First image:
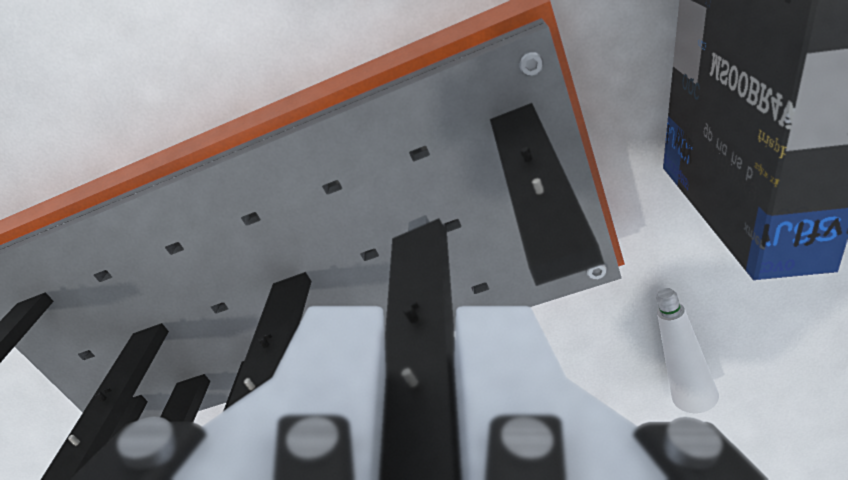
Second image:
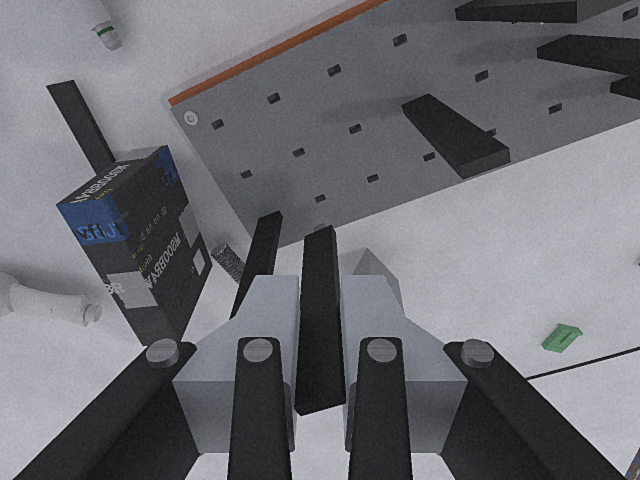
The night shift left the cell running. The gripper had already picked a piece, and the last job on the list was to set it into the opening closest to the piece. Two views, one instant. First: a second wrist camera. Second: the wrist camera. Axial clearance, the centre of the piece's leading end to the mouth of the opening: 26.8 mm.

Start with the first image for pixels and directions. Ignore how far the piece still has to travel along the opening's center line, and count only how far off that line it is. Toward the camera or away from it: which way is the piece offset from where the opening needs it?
Away

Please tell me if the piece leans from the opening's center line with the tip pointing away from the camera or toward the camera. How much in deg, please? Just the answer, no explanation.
toward, 0.4°

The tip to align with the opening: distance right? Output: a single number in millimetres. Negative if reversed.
0

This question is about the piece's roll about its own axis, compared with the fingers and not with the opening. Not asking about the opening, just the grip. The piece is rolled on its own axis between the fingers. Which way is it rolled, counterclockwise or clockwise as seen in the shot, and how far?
Counterclockwise, 26.7°

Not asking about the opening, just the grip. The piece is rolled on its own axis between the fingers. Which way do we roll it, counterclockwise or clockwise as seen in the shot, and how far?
Clockwise, 26.7°

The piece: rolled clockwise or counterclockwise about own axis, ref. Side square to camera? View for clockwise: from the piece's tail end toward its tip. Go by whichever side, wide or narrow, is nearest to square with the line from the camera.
counterclockwise

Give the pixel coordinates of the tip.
(419, 222)

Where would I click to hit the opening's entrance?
(419, 153)

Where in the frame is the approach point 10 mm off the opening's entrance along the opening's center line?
(419, 172)

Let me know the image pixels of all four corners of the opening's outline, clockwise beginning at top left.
(408, 151), (426, 145), (430, 155), (413, 162)

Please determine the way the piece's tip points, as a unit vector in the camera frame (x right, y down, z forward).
[0.00, -0.54, 0.84]

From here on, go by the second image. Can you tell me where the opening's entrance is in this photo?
(320, 198)

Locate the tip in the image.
(320, 227)

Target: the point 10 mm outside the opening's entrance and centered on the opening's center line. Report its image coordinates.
(320, 210)

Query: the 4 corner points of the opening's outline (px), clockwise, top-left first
(313, 197), (323, 193), (326, 199), (316, 203)

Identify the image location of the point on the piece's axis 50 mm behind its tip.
(320, 348)

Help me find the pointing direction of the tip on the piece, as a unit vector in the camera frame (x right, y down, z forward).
[0.00, -0.54, 0.84]

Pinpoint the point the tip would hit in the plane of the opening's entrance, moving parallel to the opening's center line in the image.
(319, 192)

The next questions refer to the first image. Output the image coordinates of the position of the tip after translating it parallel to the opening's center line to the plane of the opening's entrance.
(420, 164)
